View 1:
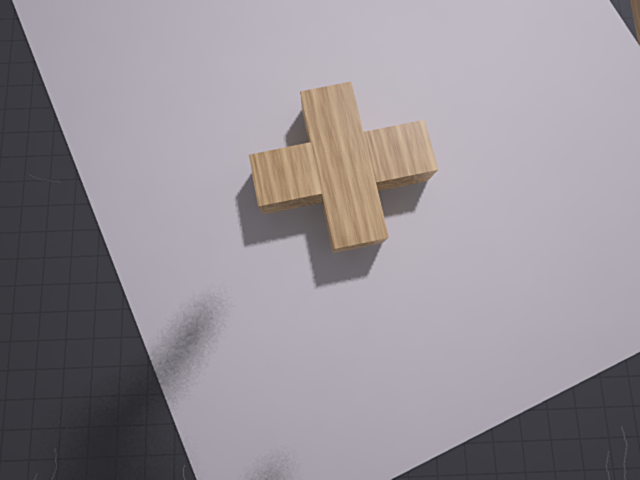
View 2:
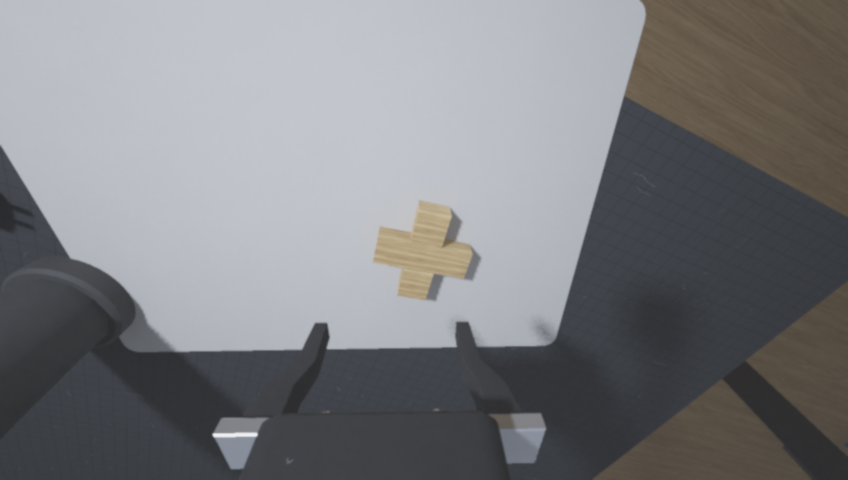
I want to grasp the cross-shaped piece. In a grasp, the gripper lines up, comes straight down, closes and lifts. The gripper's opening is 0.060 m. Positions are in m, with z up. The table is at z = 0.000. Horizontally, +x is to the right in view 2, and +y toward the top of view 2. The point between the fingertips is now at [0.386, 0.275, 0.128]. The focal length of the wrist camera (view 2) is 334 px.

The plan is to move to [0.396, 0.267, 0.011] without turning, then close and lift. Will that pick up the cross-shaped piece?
Yes.

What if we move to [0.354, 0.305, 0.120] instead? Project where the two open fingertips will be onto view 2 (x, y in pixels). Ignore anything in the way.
[251, 267] and [386, 267]

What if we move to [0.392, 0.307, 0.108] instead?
[341, 249] and [466, 249]

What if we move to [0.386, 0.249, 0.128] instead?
[336, 366] and [453, 365]

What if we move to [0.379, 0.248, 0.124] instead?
[323, 363] and [438, 361]
